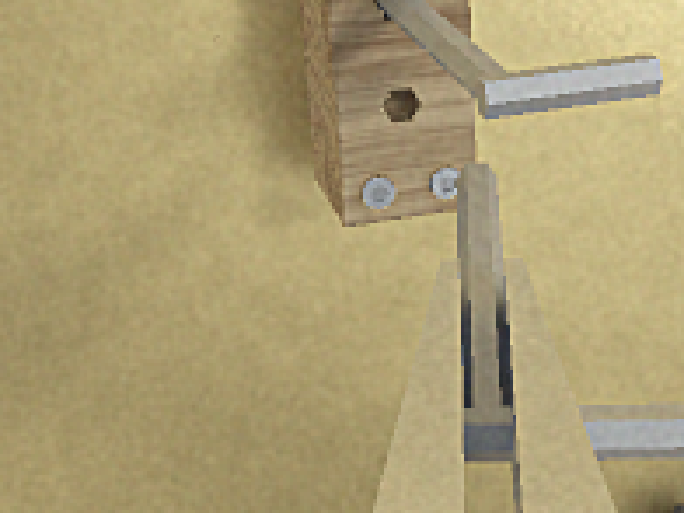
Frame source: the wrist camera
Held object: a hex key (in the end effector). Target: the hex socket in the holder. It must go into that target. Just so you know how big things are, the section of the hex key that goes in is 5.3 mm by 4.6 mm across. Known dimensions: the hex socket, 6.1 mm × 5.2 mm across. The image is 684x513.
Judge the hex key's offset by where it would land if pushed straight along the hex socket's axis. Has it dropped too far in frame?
No
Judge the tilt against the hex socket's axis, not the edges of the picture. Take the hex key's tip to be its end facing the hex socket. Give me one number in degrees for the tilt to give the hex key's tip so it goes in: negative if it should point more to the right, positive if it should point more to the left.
+16°
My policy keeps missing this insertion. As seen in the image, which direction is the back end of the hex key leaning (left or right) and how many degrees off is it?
Left, 16 degrees
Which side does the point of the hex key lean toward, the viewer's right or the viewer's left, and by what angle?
The viewer's right, 16°
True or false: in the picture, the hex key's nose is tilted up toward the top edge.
True
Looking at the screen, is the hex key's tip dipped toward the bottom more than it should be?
No
